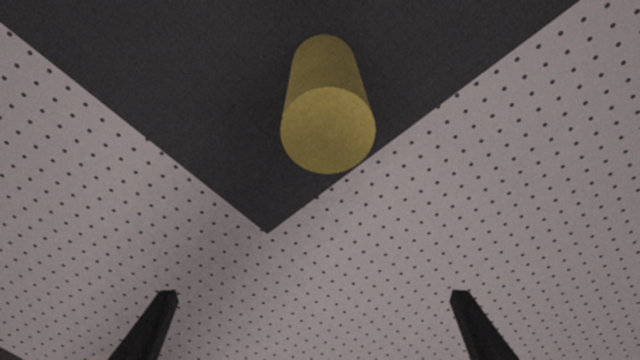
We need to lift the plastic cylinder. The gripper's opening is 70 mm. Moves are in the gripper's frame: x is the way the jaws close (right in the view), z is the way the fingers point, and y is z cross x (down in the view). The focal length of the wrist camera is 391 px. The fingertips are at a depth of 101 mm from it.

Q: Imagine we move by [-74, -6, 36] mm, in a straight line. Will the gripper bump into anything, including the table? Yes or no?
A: No

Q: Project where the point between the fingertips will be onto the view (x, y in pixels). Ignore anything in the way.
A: [88, 197]
